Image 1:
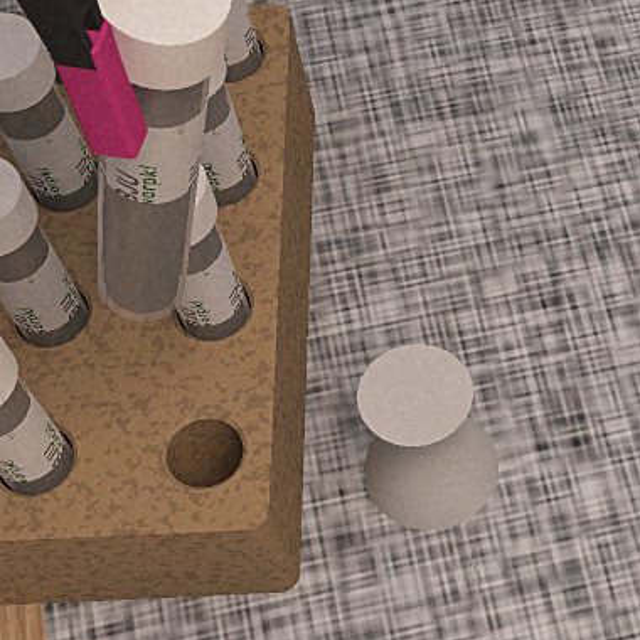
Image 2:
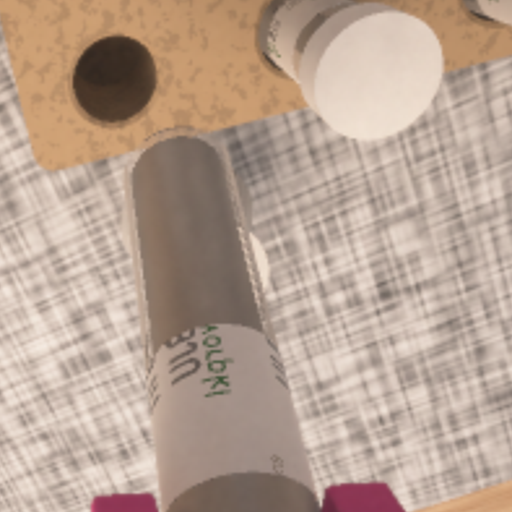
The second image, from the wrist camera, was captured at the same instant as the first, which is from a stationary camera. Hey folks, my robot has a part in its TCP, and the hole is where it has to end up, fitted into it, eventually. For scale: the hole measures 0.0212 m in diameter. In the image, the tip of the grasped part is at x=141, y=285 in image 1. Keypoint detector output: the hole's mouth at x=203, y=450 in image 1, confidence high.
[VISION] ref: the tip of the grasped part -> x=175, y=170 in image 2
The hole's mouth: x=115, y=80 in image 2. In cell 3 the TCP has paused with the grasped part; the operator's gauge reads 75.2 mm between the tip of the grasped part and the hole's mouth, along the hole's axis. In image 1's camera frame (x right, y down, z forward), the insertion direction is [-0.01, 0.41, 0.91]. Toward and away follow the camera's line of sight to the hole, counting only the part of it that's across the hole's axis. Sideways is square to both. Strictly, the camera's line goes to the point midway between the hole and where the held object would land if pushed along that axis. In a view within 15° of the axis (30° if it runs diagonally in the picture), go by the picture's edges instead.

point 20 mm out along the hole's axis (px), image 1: x=185, y=417
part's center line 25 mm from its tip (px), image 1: x=144, y=230
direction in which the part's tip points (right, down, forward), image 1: [-0.31, 0.36, 0.88]
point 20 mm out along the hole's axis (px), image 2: x=120, y=98
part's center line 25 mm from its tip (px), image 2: x=191, y=256
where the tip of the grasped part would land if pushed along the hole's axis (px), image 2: x=140, y=85
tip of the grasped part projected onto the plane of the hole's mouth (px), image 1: x=214, y=431
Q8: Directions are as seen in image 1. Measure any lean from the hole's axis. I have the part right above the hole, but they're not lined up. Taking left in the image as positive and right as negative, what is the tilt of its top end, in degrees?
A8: -13.6°
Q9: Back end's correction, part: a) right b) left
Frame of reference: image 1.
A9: b
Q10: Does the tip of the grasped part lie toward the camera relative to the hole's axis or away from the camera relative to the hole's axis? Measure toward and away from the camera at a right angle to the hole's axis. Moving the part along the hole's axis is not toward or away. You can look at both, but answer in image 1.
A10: away
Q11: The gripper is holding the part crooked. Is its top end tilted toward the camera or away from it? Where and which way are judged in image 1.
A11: toward
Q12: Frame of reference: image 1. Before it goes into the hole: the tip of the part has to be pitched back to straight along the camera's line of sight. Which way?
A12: Toward the lens
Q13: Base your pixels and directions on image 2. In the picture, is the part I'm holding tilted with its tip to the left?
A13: Yes
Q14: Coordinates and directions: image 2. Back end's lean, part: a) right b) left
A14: a
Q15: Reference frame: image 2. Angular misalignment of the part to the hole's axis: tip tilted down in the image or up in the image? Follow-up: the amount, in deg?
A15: 17.2° up
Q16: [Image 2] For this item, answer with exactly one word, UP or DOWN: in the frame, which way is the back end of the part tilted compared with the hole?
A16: DOWN
